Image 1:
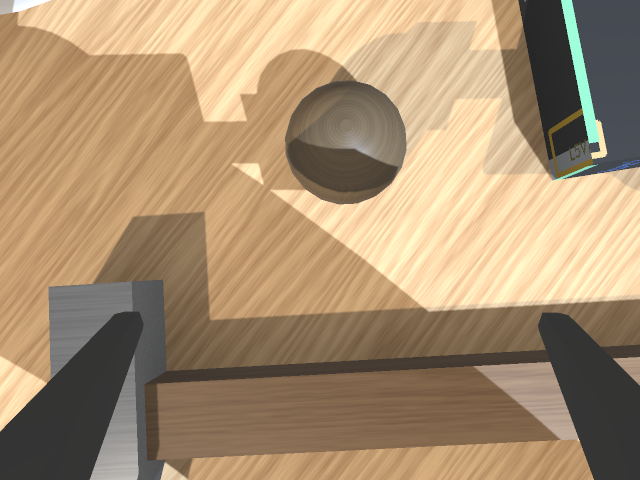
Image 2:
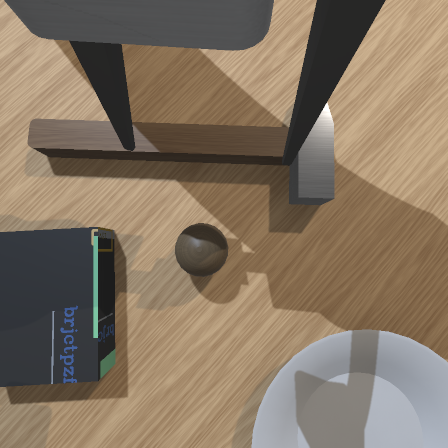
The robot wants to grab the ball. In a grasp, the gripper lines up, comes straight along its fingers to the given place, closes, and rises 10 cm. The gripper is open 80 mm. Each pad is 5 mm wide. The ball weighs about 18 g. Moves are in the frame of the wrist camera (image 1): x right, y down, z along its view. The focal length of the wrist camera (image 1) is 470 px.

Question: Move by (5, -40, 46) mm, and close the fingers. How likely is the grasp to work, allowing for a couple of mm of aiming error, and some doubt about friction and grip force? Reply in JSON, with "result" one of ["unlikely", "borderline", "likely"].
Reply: {"result": "unlikely"}

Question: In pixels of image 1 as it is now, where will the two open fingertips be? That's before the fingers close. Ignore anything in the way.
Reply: (215, 160) and (484, 158)

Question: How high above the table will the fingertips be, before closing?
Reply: 29 mm
